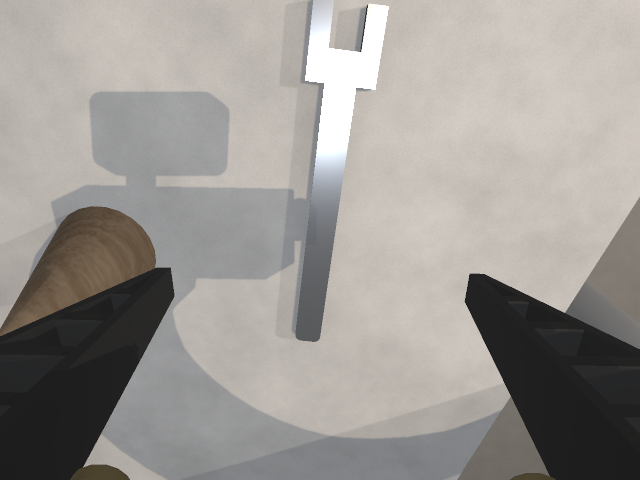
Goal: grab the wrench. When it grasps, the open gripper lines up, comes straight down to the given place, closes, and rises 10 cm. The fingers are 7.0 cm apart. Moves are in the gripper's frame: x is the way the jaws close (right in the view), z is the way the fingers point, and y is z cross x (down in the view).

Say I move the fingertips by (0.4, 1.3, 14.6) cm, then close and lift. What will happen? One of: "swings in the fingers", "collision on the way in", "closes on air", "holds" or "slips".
holds

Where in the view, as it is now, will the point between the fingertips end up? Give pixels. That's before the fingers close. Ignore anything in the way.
(328, 181)

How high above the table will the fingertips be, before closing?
0.6 cm
